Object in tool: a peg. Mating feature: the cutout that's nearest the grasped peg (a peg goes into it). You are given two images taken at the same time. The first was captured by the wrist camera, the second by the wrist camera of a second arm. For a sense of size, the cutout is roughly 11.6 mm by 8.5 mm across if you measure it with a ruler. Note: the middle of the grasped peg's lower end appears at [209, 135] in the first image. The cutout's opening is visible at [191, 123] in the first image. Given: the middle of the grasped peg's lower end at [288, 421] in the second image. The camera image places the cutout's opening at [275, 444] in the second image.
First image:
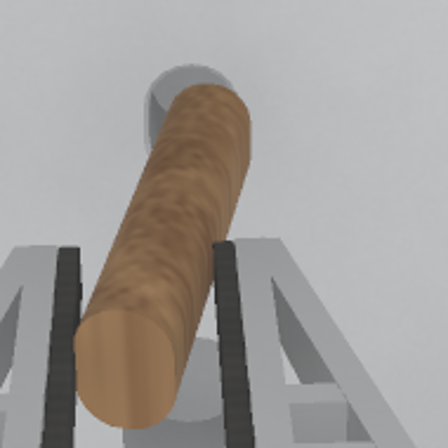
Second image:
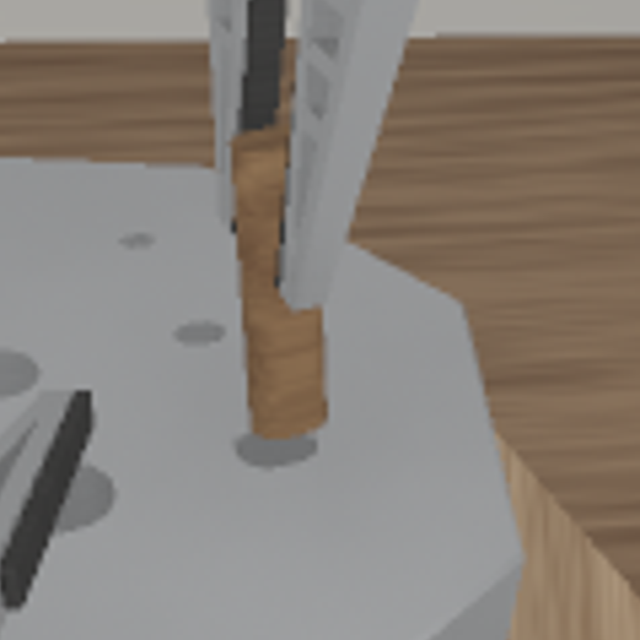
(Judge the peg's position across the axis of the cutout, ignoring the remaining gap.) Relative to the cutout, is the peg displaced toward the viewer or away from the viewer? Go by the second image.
Toward the viewer
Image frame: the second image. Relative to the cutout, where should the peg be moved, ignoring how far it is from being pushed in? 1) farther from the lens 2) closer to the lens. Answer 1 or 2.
1
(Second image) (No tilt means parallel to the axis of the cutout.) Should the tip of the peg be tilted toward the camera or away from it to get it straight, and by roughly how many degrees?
Away from the camera, 7°
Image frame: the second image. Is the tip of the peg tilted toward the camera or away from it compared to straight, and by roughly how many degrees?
Toward the camera, 7°
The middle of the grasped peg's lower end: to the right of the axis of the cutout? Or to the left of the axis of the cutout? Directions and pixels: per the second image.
Right
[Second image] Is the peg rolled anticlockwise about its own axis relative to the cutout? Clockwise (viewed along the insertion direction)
Yes
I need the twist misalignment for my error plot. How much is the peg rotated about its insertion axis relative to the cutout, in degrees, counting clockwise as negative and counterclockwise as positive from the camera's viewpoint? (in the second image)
2°
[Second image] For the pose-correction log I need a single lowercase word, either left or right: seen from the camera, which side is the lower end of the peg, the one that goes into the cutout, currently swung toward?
right
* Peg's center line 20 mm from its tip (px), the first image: [173, 236]
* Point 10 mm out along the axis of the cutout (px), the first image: [191, 165]
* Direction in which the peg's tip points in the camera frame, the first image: [0.24, -0.47, 0.85]
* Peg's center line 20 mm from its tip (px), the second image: [281, 292]
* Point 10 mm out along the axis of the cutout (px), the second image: [280, 388]
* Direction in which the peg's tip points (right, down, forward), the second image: [0.04, 0.88, 0.47]
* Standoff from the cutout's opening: 5.2 mm
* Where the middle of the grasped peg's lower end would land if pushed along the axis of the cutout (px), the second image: [286, 450]
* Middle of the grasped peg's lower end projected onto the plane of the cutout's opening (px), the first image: [209, 115]
